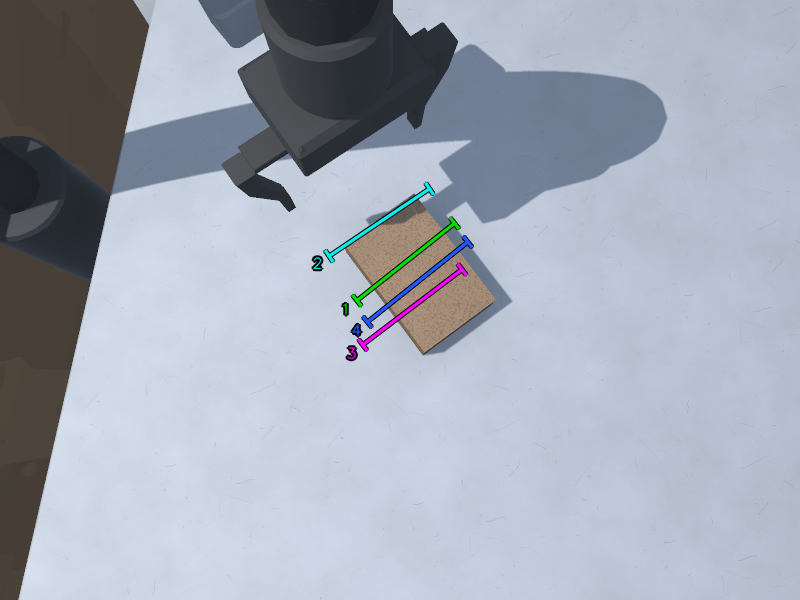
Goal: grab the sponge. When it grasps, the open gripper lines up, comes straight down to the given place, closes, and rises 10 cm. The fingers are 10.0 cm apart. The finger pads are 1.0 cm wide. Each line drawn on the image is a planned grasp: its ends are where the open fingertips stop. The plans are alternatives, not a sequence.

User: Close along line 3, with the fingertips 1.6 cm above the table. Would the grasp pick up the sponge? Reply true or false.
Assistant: false

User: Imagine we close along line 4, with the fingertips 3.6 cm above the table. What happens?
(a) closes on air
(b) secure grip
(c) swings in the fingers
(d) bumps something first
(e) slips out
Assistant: a

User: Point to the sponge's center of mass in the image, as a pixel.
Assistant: [418, 275]
